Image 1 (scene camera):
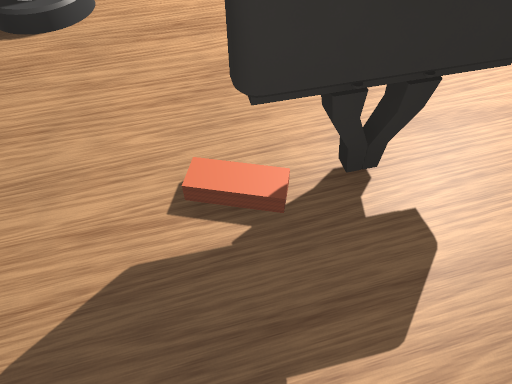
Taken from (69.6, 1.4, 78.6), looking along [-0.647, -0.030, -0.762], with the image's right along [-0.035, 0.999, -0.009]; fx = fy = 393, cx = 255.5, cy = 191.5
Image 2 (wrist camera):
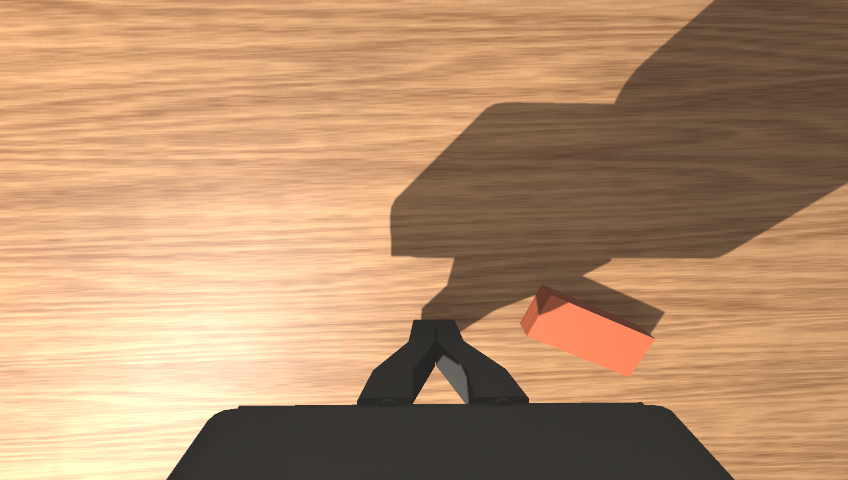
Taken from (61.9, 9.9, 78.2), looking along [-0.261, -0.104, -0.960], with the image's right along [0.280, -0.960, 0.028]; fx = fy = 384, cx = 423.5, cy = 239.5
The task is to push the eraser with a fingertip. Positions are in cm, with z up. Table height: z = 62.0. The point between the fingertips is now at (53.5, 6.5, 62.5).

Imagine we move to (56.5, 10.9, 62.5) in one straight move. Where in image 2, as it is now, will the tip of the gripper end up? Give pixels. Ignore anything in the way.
(355, 247)

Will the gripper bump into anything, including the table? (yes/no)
no
